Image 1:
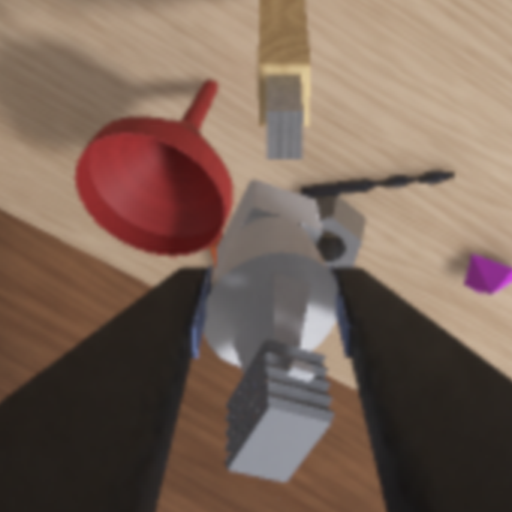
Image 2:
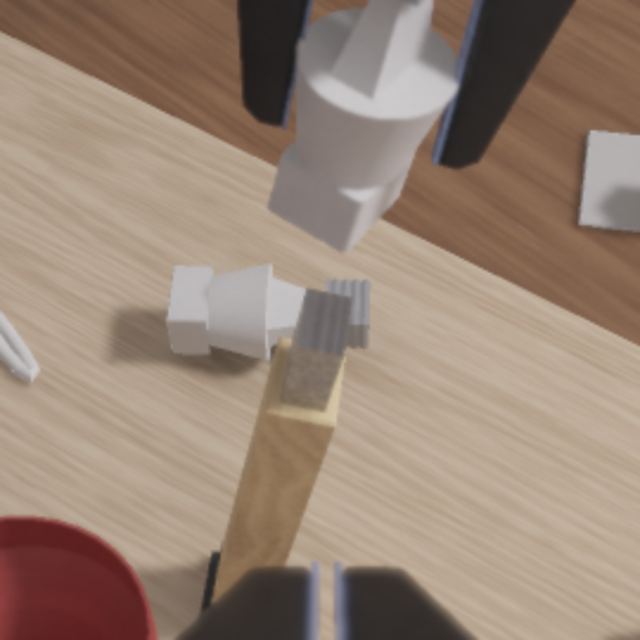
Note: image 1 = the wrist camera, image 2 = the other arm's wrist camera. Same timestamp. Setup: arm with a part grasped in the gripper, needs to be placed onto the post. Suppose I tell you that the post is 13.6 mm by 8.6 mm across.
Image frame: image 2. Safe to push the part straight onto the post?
Not yet. Swing the part's tail end 7 deg toward the viewer, pivoting on its leading end. Turn it 24 deg anticlockwise, as seen from its tail end. Move the part 4 mm to the right and 2 mm away from the viewer. Then guide it straight on.
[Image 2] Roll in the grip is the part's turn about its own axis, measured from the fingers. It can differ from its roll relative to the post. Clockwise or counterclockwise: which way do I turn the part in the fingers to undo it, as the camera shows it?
counterclockwise
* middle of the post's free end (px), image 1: (284, 136)
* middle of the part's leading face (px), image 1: (265, 226)
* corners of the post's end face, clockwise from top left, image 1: (266, 112), (303, 112), (301, 159), (267, 159)
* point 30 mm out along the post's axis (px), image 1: (287, 220)
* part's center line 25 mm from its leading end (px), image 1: (270, 309)
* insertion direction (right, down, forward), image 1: [0.00, -0.69, 0.72]
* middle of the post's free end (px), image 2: (325, 321)
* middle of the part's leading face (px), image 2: (334, 202)
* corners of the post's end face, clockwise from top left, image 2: (306, 287), (352, 297), (344, 356), (296, 345)
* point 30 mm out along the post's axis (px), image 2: (362, 203)
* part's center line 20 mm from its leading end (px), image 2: (368, 97)
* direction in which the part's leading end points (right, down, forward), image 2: [-0.25, 0.59, 0.77]
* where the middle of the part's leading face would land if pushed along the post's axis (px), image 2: (299, 321)
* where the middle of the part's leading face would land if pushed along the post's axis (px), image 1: (266, 141)
